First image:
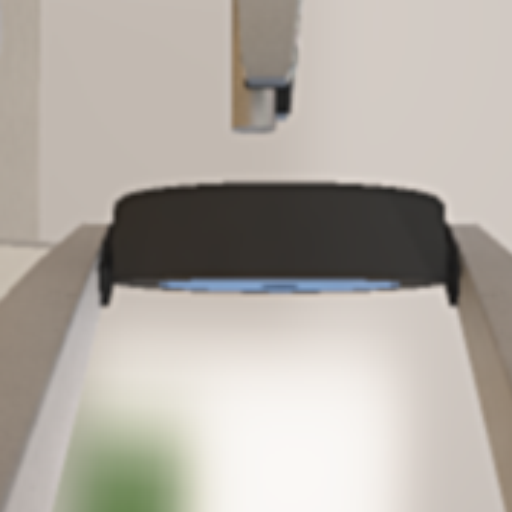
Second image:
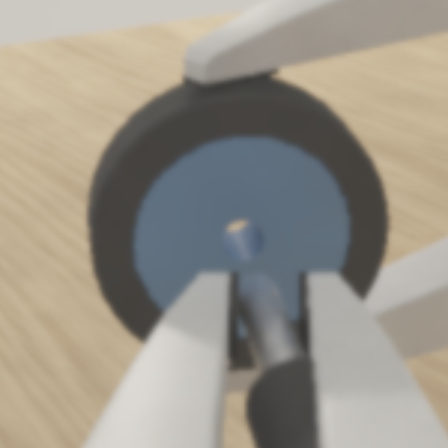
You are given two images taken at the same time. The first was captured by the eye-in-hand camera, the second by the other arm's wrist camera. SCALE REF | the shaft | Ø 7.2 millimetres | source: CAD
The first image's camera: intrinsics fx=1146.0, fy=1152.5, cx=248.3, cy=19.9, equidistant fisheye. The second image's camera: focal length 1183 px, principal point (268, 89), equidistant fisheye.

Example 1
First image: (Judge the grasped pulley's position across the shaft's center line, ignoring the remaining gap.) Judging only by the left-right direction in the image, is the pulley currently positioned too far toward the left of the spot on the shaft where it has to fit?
No
